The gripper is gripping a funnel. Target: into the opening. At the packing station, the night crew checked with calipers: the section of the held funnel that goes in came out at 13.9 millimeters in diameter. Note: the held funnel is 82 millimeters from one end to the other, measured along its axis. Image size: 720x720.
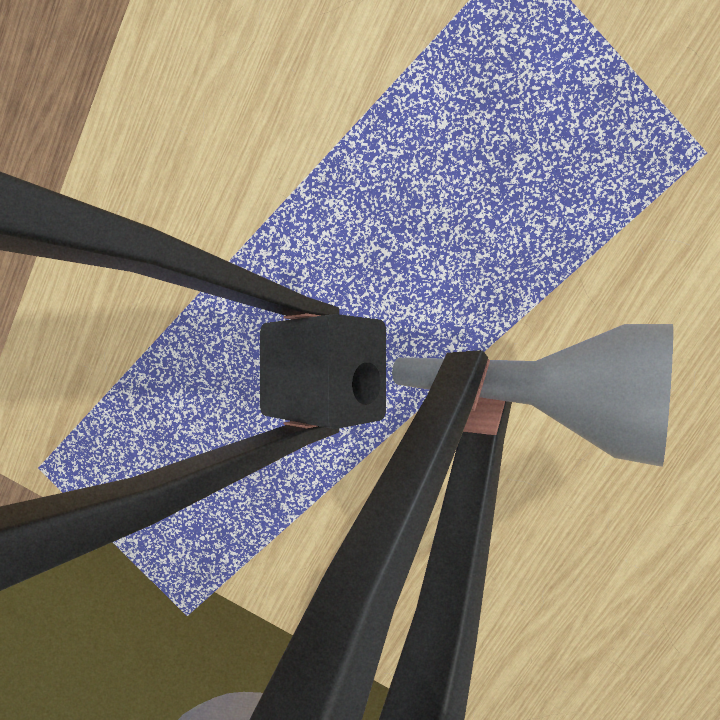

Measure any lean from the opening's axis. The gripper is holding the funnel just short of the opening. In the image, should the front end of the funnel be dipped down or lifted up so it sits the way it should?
down
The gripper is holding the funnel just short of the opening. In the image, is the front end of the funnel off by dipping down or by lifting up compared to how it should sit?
up
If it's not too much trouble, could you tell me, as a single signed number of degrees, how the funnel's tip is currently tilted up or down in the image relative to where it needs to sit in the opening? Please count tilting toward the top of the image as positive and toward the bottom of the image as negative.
+3°
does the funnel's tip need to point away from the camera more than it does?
yes
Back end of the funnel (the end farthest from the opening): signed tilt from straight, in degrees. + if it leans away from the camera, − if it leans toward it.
5°
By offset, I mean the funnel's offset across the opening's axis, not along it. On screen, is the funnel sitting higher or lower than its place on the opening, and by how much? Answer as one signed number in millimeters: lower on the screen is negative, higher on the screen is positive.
+5.5 mm
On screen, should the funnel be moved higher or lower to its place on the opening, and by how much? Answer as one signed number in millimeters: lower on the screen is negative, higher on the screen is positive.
-5.5 mm
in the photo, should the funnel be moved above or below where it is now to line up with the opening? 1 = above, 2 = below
2
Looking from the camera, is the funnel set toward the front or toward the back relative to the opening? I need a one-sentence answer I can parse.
It is set toward the back.
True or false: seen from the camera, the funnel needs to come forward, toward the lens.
True
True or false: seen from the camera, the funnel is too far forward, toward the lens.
False
